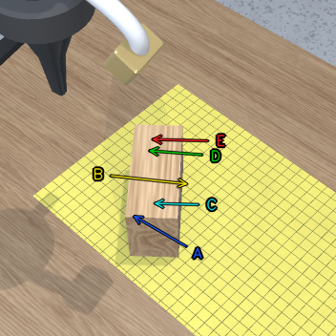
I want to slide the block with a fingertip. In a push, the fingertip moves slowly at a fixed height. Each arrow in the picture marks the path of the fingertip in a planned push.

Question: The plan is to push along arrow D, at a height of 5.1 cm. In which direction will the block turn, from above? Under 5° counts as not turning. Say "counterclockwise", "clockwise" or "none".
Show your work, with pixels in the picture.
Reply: The push goes from (201, 154) to (150, 150).
In the picture, it goes mostly left.
The center of mass is at (156, 190). Projected to the push's height, it's at (155, 179).
The push's line passes above the center of mass.
Pushing left, above the center of mass, turns it counterclockwise.
Answer: counterclockwise
